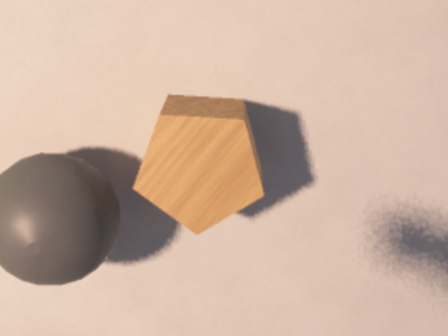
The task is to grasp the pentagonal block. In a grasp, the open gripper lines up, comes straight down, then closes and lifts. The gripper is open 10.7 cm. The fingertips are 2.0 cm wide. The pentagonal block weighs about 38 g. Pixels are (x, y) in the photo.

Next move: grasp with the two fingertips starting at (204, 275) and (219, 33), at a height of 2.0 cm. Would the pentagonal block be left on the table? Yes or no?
No
